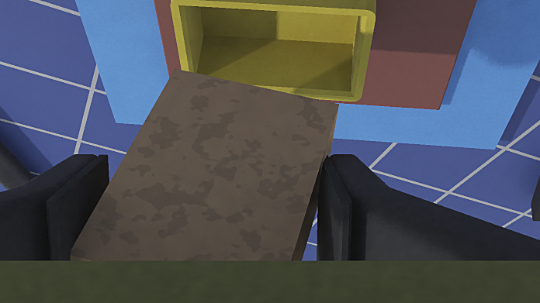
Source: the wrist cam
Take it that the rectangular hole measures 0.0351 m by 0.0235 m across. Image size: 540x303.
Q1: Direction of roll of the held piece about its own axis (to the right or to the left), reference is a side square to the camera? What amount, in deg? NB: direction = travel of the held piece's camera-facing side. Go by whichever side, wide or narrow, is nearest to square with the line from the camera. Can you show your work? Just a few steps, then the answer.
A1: Across its leading end, its midline runs from (182, 107) to (328, 139)
Square to the camera, that would run from (184, 93) to (323, 152)
So it's rolled about 14° to the left
=> 14° left
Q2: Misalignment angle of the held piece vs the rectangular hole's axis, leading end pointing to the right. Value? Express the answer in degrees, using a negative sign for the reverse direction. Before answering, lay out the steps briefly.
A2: Leading end at (254, 123)
30 mm back along its center line: (207, 235)
If it were straight, that would be at (237, 260)
The difference has a component of 32.1 px to the left
At about 5.73 px/mm, that's 32.1 / 5.73 = 5.6 mm
Its tail end leans asin(5.6 / 30) = 11° that way, so its leading end points to the right
=> 11
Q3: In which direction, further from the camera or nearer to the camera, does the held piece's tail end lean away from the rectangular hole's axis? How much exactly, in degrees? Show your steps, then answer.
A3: If it were straight, the held piece would be seen about 55° from end-on
It's seen about 44° from end-on
Its tail end leans 55 - 44 = 11° nearer to the camera, so its leading end points further from the camera
=> 11° nearer
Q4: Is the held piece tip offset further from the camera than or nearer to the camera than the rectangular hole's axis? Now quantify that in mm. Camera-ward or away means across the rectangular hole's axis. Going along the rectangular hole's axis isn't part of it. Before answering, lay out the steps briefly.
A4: Leading end at (254, 123), rectangular hole at (272, 54)
Gap along the axis ≈ 17.8 mm
Pushed straight in, it lands at (263, 54)
Its miss has a component of 1.0 px further from the camera
Scale that way ≈ 3.18 px/mm
Offset = 1.0 / 3.18 = 0.3 mm
=> 0.3 mm further
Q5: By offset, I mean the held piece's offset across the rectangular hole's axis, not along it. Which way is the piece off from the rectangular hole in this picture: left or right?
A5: left
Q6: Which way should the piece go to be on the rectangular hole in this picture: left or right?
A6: right
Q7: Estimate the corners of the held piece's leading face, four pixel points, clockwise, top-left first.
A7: (181, 70), (334, 103), (322, 172), (184, 140)
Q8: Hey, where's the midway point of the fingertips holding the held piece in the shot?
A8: (214, 209)
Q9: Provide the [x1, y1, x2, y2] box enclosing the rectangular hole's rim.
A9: [183, 8, 362, 94]
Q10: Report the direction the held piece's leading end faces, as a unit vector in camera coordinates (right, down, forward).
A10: [0.27, -0.72, 0.64]
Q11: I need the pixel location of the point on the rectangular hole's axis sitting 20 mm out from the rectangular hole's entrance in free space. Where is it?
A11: (263, 132)
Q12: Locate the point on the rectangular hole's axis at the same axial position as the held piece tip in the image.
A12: (264, 123)
